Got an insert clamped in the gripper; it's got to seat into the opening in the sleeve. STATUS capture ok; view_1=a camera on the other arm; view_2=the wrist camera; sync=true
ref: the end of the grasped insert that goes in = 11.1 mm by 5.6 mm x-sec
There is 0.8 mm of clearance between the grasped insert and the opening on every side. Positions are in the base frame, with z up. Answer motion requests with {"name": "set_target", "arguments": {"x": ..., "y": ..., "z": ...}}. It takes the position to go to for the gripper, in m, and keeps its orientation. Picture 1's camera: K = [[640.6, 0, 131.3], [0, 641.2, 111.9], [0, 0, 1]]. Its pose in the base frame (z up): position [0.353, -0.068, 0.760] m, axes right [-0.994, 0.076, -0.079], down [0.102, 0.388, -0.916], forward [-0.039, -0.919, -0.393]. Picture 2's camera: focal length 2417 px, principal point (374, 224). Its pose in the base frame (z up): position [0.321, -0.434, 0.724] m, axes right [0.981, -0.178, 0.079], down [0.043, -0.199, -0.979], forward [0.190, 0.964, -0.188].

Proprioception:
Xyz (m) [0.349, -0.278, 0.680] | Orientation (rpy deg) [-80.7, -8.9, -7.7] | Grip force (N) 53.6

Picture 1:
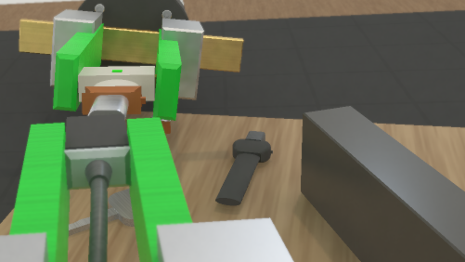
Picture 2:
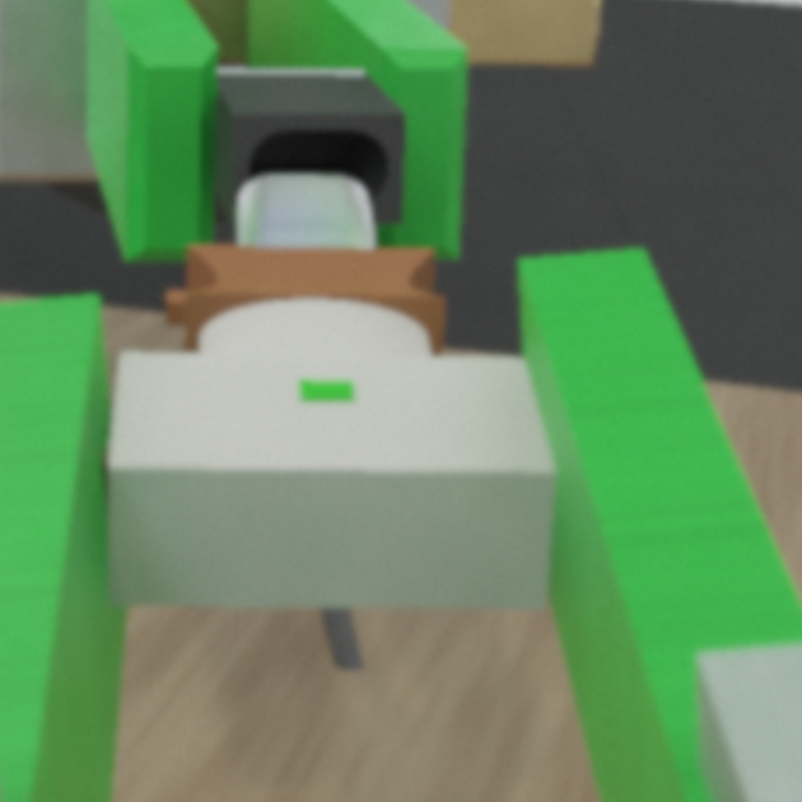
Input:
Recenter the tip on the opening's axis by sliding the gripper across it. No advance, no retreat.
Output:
{"name": "set_target", "arguments": {"x": 0.352, "y": -0.278, "z": 0.681}}
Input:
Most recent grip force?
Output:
53.6 N
